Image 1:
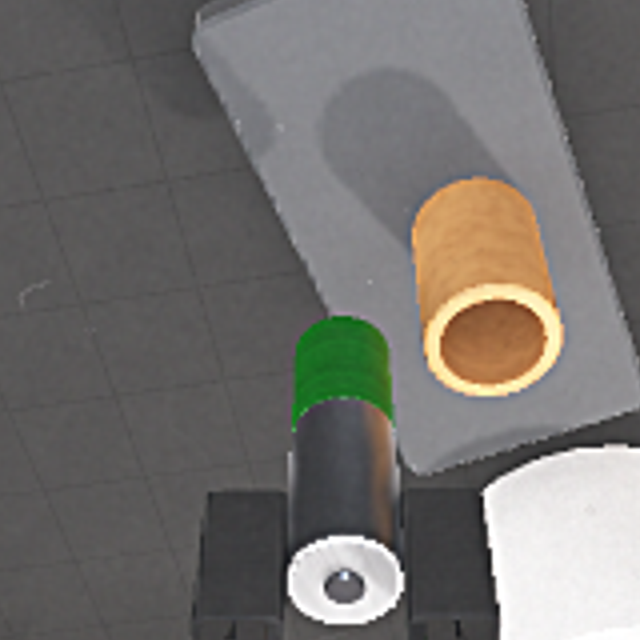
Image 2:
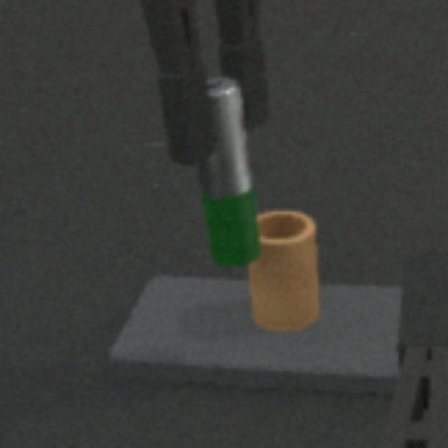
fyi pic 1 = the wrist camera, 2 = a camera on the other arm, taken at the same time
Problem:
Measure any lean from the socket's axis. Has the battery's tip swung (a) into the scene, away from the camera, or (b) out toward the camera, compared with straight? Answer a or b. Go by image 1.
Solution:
a
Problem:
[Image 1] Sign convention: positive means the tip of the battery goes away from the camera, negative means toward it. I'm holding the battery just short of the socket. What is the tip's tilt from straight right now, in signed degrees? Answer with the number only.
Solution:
4
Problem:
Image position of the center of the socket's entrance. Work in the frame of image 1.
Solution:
(492, 343)
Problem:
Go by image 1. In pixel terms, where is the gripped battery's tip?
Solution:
(342, 355)
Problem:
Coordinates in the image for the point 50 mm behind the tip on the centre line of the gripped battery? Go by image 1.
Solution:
(344, 583)
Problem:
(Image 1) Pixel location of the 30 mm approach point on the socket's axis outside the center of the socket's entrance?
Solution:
(515, 477)
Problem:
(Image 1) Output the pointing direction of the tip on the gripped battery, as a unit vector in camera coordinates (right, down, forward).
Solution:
[0.01, -0.63, 0.78]
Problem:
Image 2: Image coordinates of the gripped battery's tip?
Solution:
(237, 255)
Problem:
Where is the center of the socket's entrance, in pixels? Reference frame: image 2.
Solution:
(279, 226)
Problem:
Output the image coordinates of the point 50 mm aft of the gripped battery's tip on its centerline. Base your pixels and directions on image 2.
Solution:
(211, 86)
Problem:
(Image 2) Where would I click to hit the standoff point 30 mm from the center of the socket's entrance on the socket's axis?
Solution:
(274, 133)
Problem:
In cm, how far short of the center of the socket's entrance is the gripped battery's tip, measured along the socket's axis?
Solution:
0.17 cm
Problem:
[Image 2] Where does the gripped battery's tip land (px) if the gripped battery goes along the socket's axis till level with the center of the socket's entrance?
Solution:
(237, 261)
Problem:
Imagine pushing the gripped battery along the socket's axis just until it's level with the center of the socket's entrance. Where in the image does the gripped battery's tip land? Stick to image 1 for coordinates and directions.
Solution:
(342, 348)
